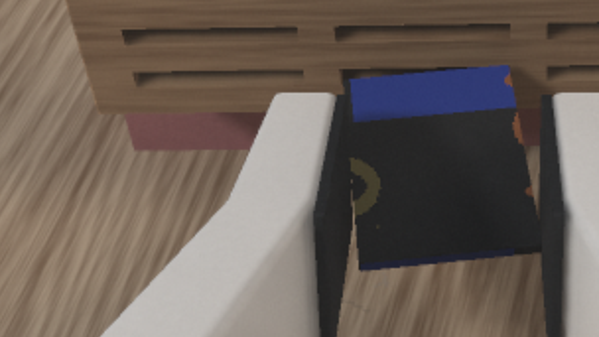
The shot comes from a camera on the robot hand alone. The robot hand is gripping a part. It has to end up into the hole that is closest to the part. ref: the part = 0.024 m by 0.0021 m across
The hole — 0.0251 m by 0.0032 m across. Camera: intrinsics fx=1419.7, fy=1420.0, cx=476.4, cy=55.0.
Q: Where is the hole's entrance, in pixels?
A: x=425, y=75
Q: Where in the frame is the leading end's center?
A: x=425, y=76
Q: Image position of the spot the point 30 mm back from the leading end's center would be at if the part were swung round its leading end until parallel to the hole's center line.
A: x=419, y=237
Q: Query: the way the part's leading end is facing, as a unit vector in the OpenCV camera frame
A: [-0.13, -0.73, 0.67]
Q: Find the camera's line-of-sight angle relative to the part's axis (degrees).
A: 48 degrees
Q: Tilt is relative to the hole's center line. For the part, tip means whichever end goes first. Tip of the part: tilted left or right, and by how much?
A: Left by 7°
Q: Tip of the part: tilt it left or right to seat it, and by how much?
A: Right by 7°
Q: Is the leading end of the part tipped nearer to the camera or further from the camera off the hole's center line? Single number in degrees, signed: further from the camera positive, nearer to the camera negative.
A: -3
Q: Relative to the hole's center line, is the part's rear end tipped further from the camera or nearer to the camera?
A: Further
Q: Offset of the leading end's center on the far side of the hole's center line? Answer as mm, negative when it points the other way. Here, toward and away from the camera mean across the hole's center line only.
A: -2.0
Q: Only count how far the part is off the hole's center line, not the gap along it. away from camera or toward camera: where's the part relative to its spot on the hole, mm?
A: toward camera, 2.0 mm
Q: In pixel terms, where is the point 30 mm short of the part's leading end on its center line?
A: x=449, y=245
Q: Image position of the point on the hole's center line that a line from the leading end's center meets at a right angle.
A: x=424, y=85
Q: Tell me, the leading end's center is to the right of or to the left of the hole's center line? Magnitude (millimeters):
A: Right, 0.1 mm
